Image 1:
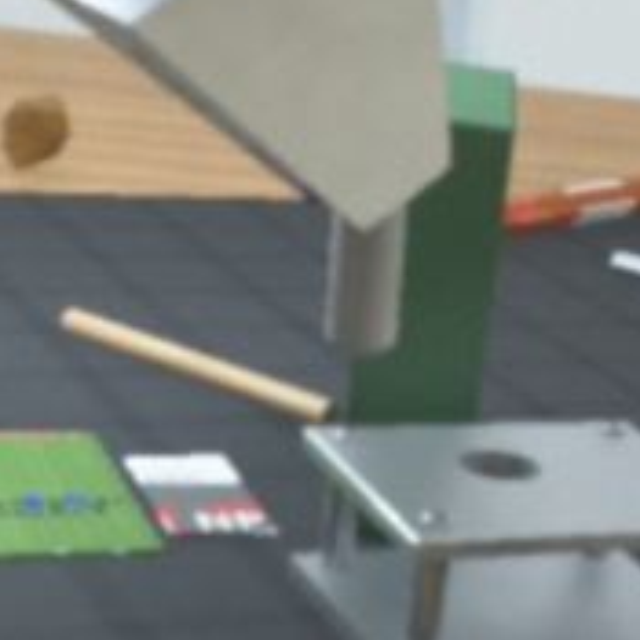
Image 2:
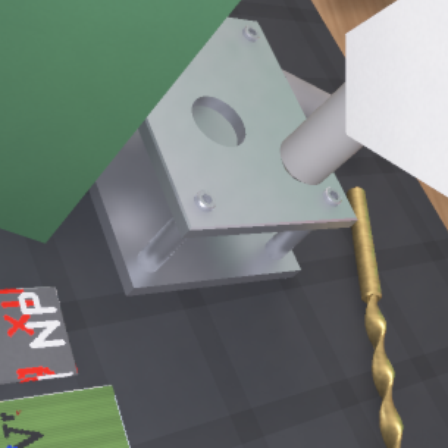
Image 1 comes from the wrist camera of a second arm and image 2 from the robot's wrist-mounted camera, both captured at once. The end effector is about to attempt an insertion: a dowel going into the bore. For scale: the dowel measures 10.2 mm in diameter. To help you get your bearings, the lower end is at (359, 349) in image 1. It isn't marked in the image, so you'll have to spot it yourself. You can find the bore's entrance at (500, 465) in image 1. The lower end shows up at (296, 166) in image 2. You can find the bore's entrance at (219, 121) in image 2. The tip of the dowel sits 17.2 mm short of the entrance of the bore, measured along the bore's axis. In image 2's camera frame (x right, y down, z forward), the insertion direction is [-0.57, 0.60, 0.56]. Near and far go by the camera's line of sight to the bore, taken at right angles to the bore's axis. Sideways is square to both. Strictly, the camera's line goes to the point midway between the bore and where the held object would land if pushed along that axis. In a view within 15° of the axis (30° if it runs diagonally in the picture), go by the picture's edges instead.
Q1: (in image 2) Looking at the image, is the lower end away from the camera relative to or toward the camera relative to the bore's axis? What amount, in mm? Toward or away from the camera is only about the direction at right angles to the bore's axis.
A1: Toward, 16.6 mm
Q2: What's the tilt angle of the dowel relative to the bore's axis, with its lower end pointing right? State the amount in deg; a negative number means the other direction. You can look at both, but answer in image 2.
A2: -1.9
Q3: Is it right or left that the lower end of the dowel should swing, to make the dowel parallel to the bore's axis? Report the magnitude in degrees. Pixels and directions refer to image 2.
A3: Right, 1.9°
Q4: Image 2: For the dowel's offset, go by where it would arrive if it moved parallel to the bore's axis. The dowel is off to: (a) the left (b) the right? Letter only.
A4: b
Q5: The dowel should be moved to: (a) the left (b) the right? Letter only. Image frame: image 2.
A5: a
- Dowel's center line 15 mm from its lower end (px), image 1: (366, 251)
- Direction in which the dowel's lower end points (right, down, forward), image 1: [-0.11, 0.93, 0.35]
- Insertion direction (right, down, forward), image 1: [-0.15, 0.93, 0.33]
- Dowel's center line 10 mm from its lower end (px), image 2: (330, 135)
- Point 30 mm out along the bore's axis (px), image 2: (303, 25)
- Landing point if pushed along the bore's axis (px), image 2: (245, 217)
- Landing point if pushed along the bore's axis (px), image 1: (346, 458)
